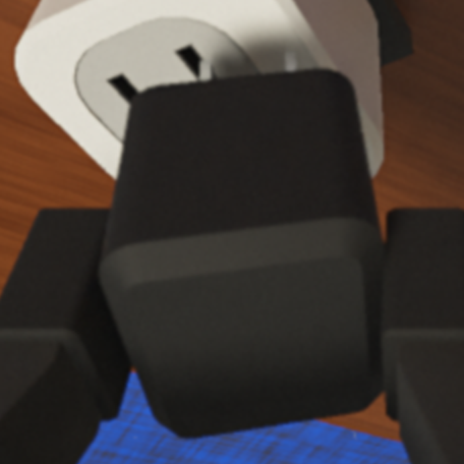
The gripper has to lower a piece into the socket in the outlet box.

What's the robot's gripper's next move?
Tilt the piece's rear end 5° to the left and 4° away from the viewer, pivoting on its leading end. Twist it 24° anticlockwise, as seen from its rear end. Move the piece 11.2 mm to the left and 5.6 mm away from the viewer. Then push it straight in.
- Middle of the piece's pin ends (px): (255, 96)
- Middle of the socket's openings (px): (181, 101)
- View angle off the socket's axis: 41°
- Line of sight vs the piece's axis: 37°
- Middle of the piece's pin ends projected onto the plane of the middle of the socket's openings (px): (256, 88)
